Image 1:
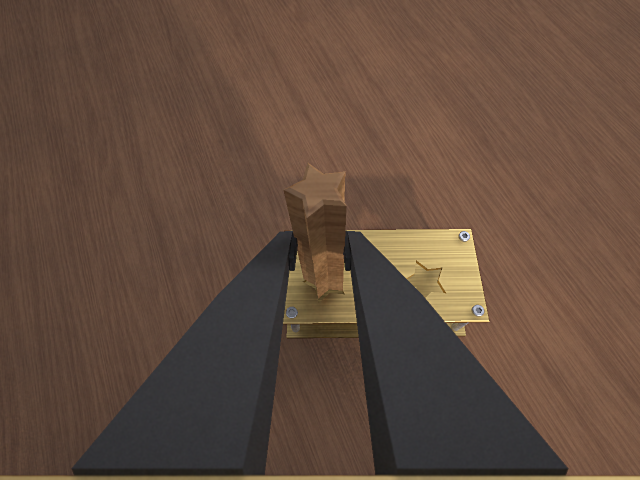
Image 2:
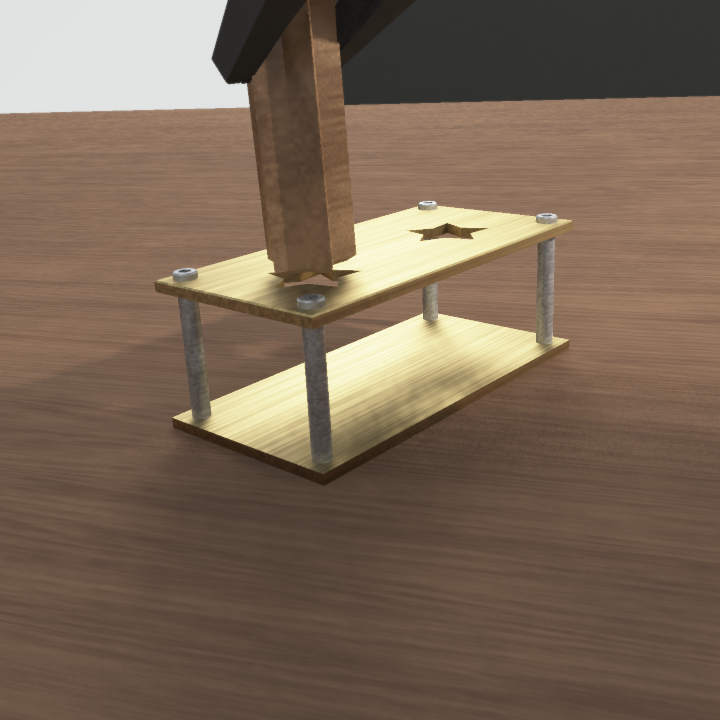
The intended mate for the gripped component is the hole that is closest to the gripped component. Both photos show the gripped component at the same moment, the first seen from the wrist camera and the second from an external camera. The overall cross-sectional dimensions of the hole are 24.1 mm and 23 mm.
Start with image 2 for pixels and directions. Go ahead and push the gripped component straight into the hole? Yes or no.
Yes. It's lined up and straight, so push it straight in.
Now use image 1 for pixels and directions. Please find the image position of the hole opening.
[325, 281]
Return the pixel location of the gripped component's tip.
[325, 279]
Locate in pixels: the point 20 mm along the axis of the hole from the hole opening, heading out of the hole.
[326, 268]
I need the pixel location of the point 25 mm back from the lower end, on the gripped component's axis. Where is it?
[323, 262]
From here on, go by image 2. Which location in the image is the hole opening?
[312, 275]
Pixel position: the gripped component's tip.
[310, 265]
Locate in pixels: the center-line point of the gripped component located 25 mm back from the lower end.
[299, 161]
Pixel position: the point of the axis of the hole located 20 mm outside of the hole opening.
[306, 193]
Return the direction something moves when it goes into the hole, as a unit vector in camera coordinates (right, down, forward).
[0.05, 0.94, 0.34]
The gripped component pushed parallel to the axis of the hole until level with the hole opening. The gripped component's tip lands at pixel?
[310, 276]
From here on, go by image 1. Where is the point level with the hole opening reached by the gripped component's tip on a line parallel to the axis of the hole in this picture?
[325, 281]
